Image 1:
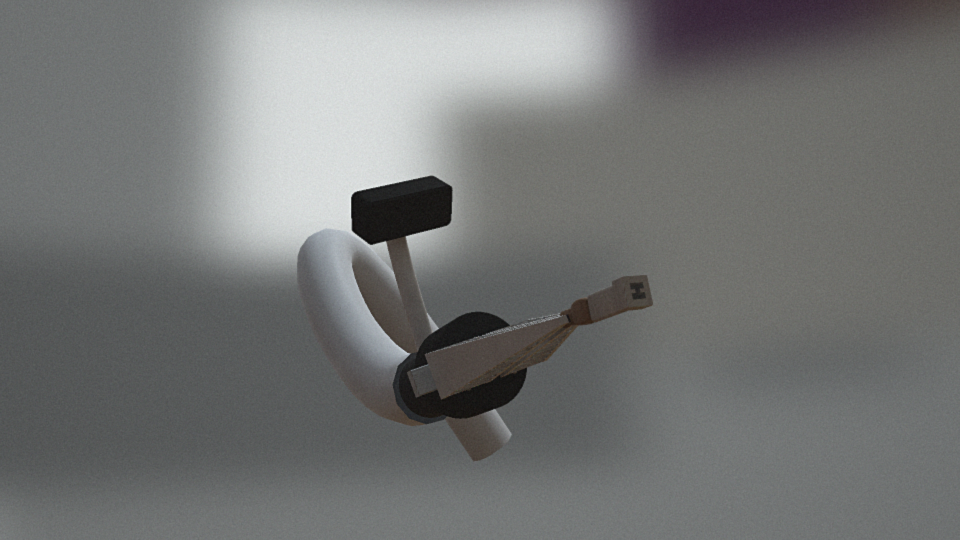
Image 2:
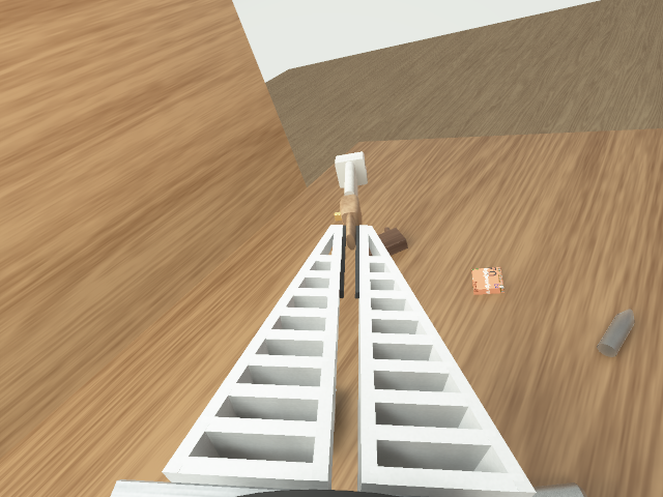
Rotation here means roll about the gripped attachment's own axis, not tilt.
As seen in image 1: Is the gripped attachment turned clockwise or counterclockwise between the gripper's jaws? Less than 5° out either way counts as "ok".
clockwise
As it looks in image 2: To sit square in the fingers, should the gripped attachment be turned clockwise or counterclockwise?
clockwise
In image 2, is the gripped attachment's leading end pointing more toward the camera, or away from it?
away
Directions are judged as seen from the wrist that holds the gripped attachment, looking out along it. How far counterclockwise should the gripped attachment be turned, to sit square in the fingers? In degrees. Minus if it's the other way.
-11
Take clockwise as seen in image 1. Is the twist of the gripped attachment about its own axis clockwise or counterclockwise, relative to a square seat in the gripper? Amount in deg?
clockwise, 11°
